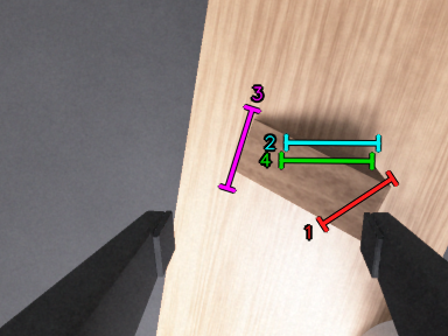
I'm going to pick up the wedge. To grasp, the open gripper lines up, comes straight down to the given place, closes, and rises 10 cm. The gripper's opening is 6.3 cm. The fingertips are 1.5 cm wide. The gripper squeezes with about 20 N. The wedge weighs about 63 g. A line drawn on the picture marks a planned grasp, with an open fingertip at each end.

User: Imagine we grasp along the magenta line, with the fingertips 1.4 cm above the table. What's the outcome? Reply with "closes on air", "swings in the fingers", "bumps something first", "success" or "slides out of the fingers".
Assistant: closes on air
